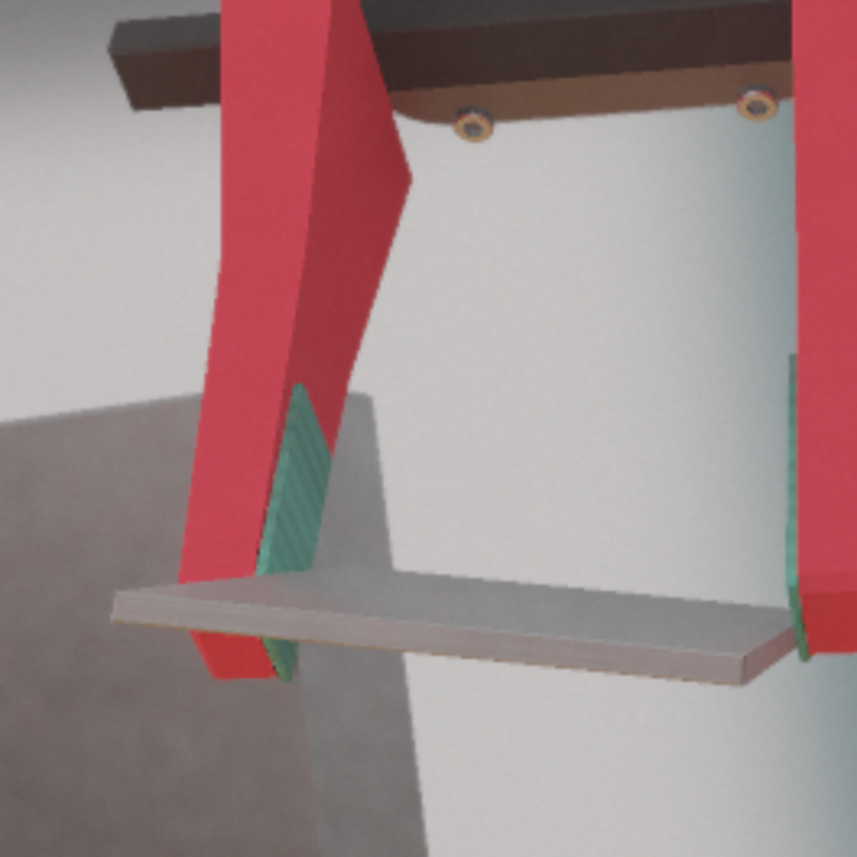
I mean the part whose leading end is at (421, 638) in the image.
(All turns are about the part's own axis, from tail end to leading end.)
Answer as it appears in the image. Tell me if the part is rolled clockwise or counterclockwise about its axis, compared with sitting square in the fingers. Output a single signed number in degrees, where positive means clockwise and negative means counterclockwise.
8

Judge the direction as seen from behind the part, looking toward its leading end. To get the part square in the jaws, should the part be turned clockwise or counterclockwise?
Clockwise

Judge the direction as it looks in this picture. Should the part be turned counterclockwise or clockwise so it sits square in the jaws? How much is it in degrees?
8° counterclockwise

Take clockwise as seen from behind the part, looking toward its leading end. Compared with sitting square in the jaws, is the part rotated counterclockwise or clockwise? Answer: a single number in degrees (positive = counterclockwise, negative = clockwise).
8

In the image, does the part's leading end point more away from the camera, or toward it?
Toward
